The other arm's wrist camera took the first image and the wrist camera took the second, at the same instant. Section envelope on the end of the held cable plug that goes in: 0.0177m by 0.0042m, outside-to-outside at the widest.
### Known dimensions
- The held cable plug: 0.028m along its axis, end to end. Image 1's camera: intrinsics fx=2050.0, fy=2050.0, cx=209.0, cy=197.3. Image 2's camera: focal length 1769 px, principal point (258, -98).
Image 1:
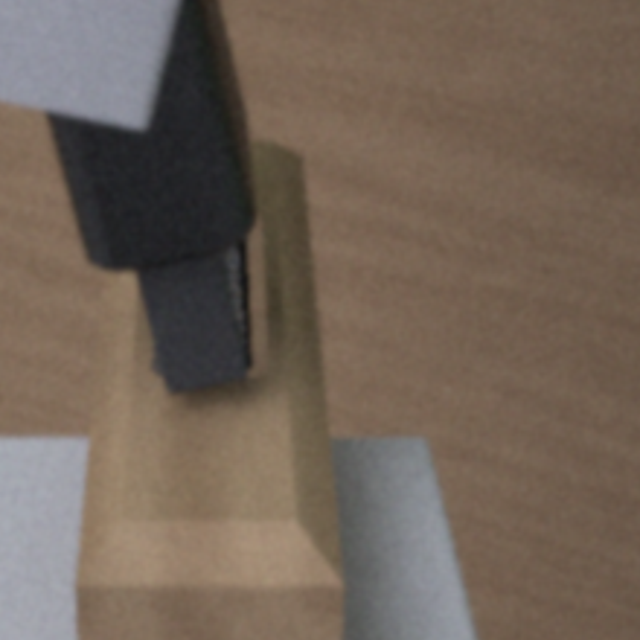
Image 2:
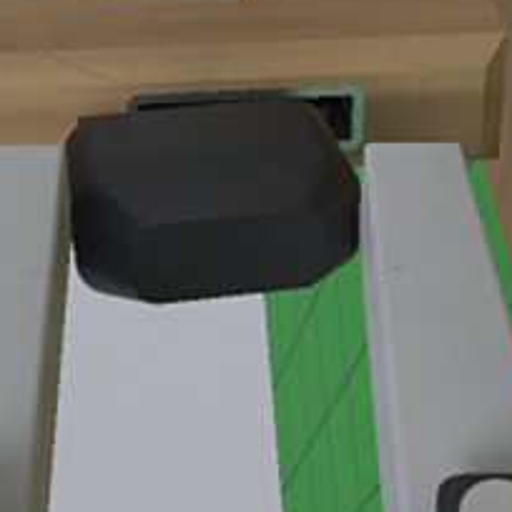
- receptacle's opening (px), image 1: (210, 288)
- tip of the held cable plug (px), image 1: (205, 313)
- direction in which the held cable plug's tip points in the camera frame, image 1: [0.23, 0.90, 0.37]
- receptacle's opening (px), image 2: (245, 122)
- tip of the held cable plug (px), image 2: (185, 129)
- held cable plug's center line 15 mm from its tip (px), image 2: (207, 192)
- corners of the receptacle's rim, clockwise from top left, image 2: (136, 103), (353, 94), (352, 140), (138, 150)
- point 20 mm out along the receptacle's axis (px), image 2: (267, 264)
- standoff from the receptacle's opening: 1.2 mm
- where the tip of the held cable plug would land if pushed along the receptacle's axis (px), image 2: (185, 122)
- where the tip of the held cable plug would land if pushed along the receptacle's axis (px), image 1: (205, 332)
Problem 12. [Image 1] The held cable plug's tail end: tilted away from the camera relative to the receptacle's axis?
yes
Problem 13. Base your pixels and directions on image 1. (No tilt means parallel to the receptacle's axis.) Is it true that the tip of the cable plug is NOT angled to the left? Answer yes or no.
yes
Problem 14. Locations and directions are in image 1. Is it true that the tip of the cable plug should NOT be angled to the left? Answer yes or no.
no
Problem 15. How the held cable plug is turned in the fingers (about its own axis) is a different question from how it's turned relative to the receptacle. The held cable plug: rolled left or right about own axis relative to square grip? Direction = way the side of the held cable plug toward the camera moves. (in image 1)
right
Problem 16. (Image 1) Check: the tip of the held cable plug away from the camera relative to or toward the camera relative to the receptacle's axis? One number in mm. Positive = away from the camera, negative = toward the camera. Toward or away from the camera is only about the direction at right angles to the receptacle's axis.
-5.1
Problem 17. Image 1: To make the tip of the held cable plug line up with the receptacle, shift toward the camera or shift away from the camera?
away
